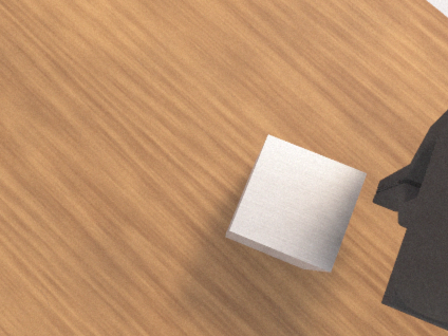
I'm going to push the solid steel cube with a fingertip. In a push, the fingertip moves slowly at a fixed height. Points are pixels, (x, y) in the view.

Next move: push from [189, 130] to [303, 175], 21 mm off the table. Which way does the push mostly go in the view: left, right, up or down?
right

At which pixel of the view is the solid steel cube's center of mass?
[287, 208]

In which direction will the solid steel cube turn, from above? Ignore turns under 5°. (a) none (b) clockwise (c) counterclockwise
b
